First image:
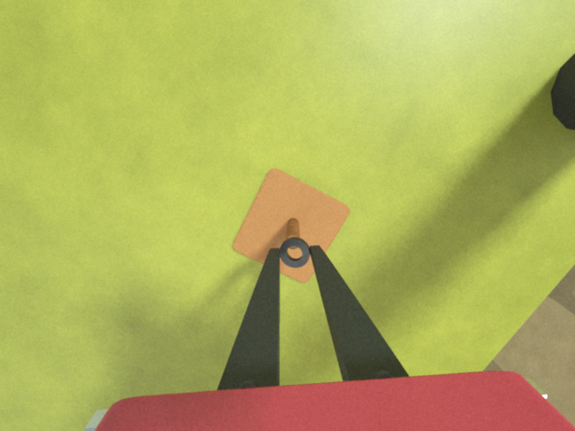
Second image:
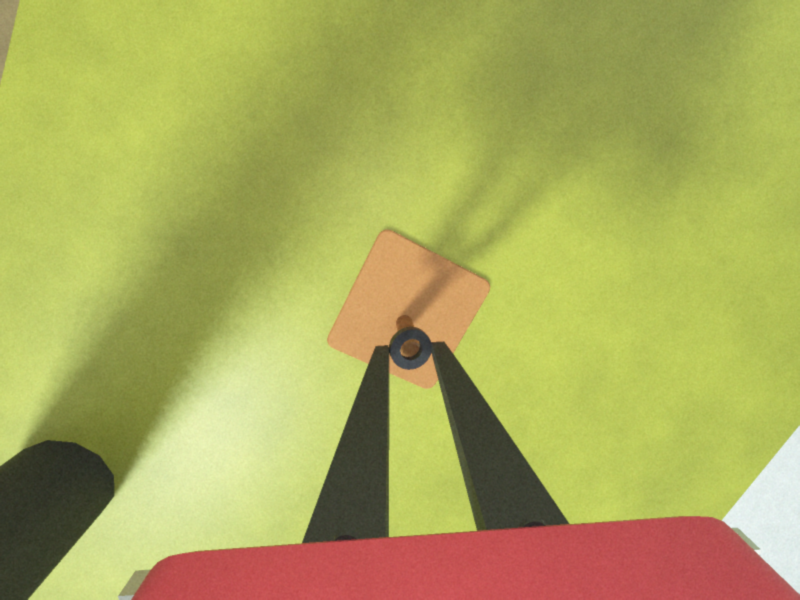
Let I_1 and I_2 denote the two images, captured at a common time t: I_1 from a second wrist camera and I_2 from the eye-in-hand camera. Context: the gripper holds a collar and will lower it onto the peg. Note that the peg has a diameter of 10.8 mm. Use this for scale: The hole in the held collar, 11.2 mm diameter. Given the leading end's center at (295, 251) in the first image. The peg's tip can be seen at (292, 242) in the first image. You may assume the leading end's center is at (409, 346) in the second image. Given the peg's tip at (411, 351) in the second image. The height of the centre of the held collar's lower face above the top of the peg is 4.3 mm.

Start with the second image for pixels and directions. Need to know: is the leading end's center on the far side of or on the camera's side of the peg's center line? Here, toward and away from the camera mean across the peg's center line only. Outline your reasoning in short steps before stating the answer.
The second image: leading end at (409, 346), peg at (411, 351)
The first image: leading end at (295, 251), peg at (292, 242)
Let g be the gap along the axis, d the offset away from the second image's camera, and s the offset to the right in the second image
s ≈ -0.6 mm
In the second image it looks -2.8 mm out along the axis: 0.4 g + 0.92 d = -2.8
In the first image it looks 5.9 mm out along the axis: 0.36 g - 0.91 d + 0.22 s = 5.9
Solving: g = 4.3 mm, d = -4.9 mm
Answer: Camera's side
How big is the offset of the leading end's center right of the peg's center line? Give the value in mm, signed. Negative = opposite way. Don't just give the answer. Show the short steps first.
Leading end at (409, 346), peg at (411, 351)
Gap along the axis ≈ 4.3 mm
Pushed straight on, it lands at (408, 343)
Its miss has a component of 1.2 px left
Scale that way ≈ 1.92 px/mm
Offset = 1.2 / 1.92 = 0.6 mm
Answer: -0.6
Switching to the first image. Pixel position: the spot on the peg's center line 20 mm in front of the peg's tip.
(292, 253)
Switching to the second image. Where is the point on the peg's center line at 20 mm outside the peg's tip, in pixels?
(415, 368)
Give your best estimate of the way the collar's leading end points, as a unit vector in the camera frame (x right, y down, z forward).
[-0.24, -0.25, 0.94]
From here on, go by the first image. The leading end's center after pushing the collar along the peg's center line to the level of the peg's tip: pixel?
(295, 248)
